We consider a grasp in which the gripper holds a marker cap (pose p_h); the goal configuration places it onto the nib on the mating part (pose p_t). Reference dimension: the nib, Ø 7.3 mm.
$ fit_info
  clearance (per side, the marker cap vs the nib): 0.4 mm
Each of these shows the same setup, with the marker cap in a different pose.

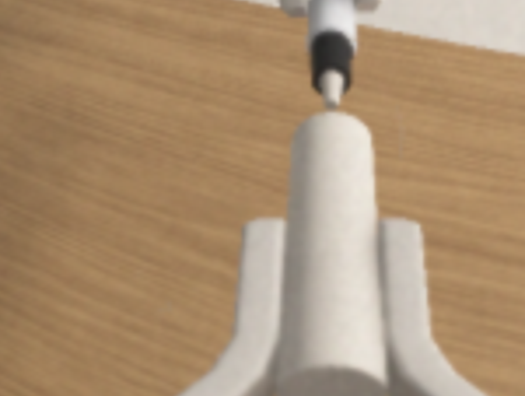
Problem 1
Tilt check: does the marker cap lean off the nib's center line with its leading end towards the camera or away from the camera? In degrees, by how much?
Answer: 0.0°
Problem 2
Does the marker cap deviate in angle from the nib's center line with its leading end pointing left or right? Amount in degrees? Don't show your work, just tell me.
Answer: 0.0°

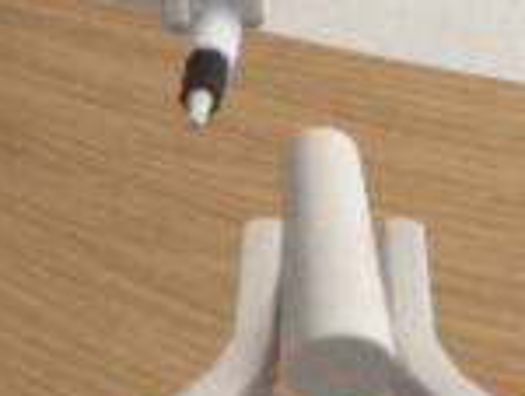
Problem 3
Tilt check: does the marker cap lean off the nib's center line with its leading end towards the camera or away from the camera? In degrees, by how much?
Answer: Away, 8.3°
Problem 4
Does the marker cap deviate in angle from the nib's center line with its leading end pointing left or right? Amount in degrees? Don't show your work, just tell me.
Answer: Left, 2.4°

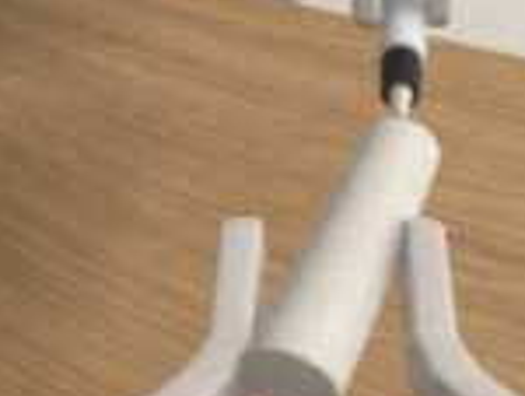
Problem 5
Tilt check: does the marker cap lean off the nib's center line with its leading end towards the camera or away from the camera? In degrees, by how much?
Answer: Away, 0.9°
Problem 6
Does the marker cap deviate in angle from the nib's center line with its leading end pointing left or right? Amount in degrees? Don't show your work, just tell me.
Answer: Right, 13.9°

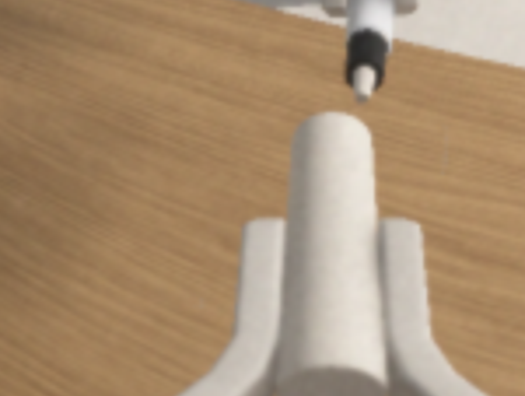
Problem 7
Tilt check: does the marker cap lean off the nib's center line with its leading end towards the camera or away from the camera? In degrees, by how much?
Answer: Towards, 1.7°
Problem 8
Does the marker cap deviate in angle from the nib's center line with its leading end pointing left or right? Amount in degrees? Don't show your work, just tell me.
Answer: Left, 5.4°

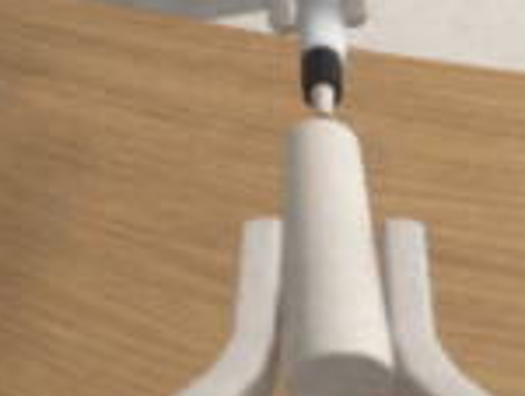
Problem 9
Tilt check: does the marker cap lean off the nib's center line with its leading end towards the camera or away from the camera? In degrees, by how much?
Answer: Away, 2.0°
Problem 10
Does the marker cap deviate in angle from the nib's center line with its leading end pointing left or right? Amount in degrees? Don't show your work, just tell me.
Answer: Left, 1.7°

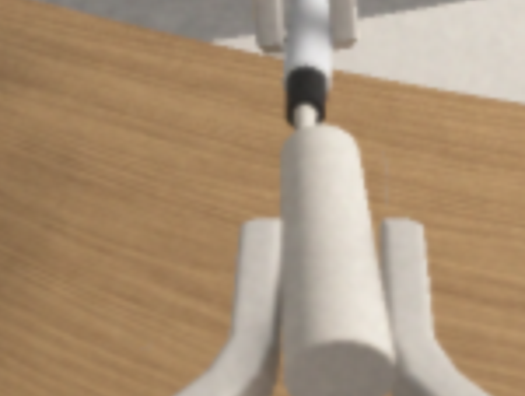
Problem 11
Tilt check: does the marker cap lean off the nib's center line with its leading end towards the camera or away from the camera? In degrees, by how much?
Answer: Away, 3.6°
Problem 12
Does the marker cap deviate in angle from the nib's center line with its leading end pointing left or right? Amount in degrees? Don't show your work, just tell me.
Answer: Left, 3.2°
